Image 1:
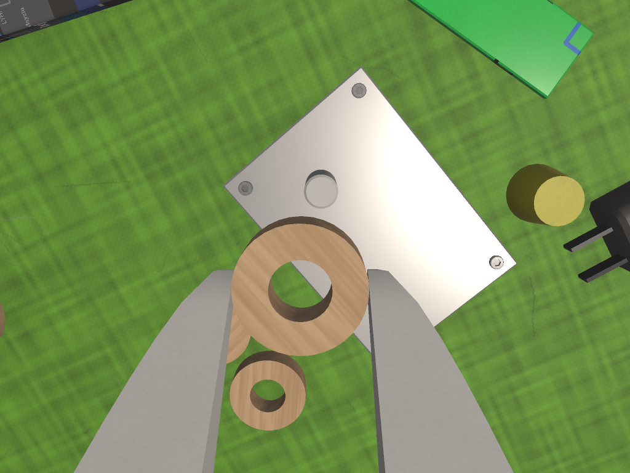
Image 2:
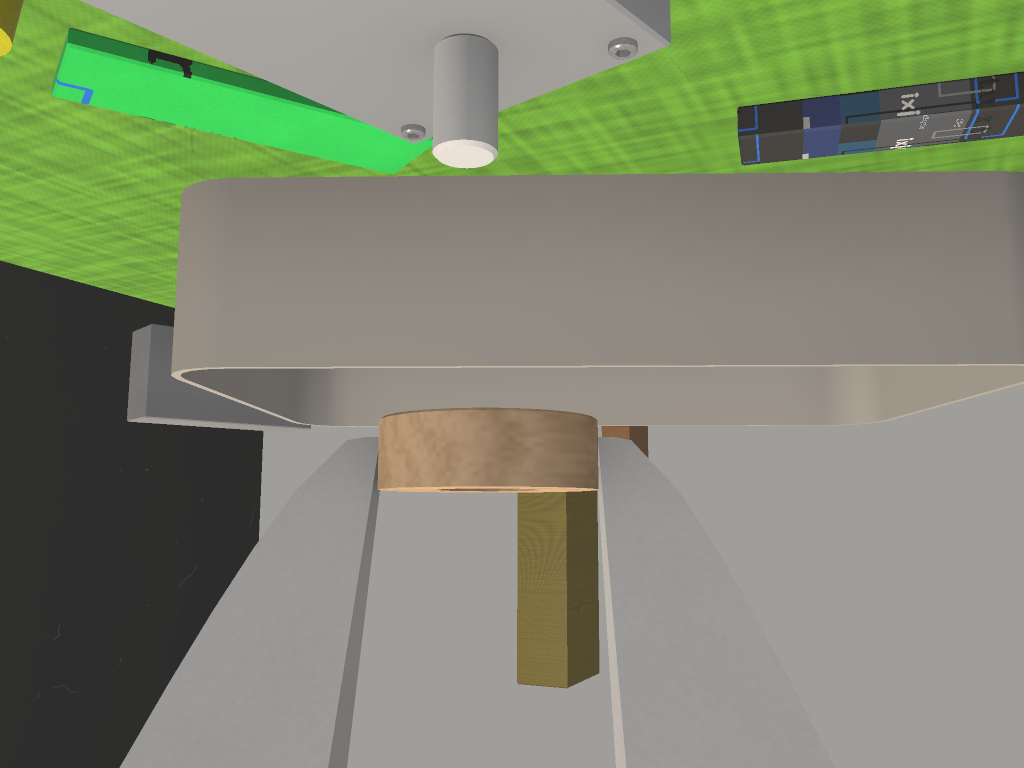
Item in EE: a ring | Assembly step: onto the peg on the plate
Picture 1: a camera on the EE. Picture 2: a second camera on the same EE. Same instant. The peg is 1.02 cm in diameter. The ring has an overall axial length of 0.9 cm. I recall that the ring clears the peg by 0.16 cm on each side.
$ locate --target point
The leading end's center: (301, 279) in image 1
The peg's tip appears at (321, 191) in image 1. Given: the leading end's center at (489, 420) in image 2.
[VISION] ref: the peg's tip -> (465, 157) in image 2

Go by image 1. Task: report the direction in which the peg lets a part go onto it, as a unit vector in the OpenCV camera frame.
[0.00, -0.20, 0.98]
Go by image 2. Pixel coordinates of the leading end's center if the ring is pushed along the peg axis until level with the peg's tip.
(490, 116)
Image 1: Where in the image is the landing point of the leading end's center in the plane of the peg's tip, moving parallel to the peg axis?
(306, 239)
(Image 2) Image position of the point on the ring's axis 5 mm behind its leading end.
(488, 457)
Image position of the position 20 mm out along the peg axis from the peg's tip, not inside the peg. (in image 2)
(464, 281)
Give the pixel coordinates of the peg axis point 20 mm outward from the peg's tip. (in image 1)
(321, 201)
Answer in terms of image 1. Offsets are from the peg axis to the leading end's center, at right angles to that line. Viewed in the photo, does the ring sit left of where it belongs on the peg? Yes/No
Yes
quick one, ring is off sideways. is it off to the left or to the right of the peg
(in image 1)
to the left
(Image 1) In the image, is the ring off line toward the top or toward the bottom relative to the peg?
Toward the bottom
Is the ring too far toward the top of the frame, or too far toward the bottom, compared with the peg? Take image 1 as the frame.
Too far toward the bottom
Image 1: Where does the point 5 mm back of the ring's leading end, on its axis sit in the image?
(300, 285)
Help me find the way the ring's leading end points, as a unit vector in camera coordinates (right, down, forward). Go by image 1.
[0.00, -0.20, 0.98]
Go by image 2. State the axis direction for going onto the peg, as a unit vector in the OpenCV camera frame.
[0.00, -0.99, 0.15]
